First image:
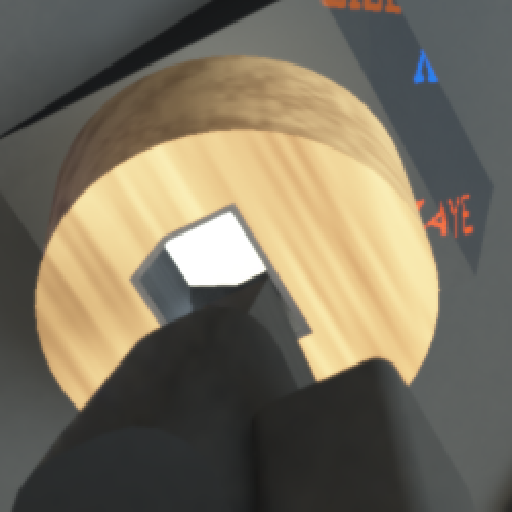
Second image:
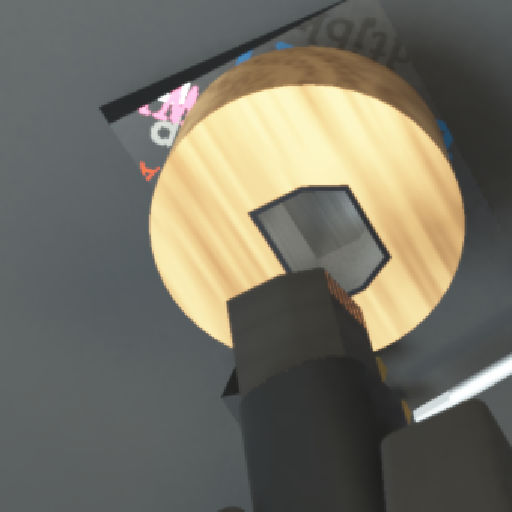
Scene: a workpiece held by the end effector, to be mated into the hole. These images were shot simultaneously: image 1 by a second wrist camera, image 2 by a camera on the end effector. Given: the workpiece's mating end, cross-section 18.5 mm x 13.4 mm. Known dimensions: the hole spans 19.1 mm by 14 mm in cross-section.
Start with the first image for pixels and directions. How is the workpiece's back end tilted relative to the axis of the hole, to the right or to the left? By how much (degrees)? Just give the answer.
left, 11°

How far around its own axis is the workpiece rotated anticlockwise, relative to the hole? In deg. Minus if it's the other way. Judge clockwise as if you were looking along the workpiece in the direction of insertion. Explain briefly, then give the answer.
Across its tip, its midline runs from (214, 300) to (289, 462)
Matched to the hole, that would run from (214, 300) to (289, 462)
So it's rolled about 0°
=> 0

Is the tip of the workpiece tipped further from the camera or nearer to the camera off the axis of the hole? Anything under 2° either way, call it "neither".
further
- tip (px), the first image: (251, 381)
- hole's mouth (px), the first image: (216, 296)
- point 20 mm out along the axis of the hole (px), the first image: (221, 418)
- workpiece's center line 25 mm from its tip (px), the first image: (205, 480)
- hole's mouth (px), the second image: (325, 243)
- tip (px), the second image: (300, 307)
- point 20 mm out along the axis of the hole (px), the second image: (324, 320)
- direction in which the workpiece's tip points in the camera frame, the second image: [-0.24, -0.63, 0.74]
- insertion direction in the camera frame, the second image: [-0.03, -0.31, 0.95]
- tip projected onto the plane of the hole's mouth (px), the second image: (303, 249)
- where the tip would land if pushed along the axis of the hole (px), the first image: (244, 289)
